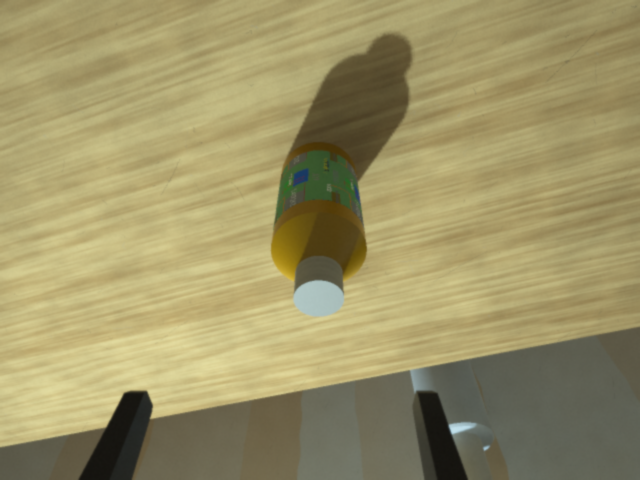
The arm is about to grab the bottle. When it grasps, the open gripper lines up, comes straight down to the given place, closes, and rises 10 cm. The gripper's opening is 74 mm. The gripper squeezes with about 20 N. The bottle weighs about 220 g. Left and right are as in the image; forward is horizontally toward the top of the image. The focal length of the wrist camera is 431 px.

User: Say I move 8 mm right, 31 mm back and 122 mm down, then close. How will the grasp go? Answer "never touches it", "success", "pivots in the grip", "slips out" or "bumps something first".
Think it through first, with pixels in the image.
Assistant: Open fingertips: (247, 230) and (382, 231)
Their height above the table: 115 mm
Way in: clear.
Between the pads: nothing. They close 12 mm to the side of it.
Answer: never touches it
